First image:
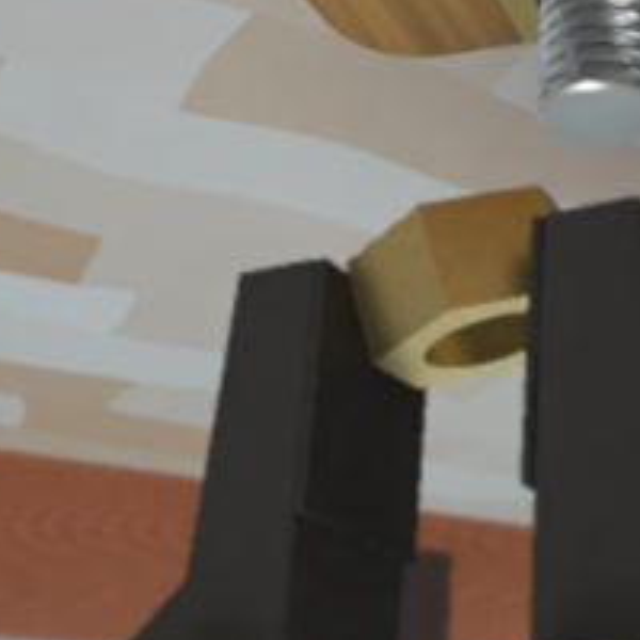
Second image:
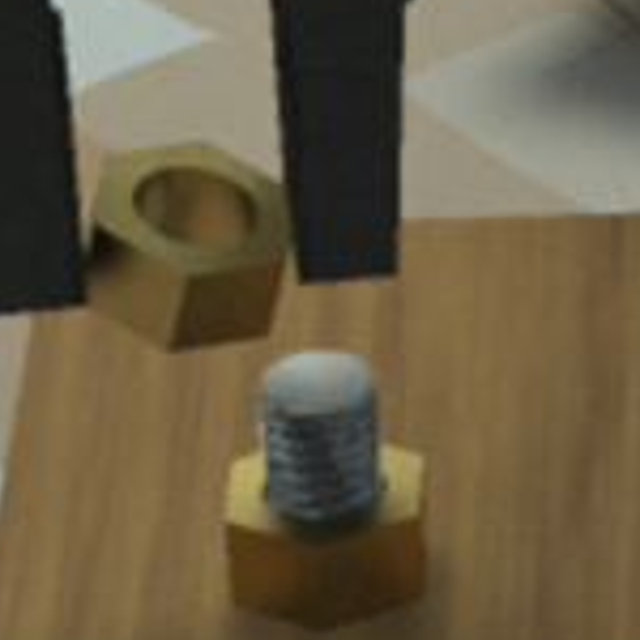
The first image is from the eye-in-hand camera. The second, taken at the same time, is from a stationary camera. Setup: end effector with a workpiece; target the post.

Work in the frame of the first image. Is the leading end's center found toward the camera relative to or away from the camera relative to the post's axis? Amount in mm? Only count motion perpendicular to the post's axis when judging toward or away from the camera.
away, 3.3 mm

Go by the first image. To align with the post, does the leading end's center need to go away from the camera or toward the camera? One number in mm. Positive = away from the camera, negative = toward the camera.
-3.3
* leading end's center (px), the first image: [462, 239]
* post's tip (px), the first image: [601, 117]
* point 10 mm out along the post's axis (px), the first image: [601, 237]
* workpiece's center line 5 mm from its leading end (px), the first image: [479, 298]
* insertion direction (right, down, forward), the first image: [0.01, -0.96, 0.27]
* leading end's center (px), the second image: [176, 287]
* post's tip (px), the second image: [316, 379]
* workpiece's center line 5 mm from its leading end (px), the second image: [188, 240]
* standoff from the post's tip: 9.0 mm
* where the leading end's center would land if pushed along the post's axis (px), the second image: [184, 380]
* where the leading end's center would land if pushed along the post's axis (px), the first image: [465, 134]

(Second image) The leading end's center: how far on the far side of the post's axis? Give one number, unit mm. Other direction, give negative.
1.5

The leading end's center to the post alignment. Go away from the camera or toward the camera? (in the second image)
toward
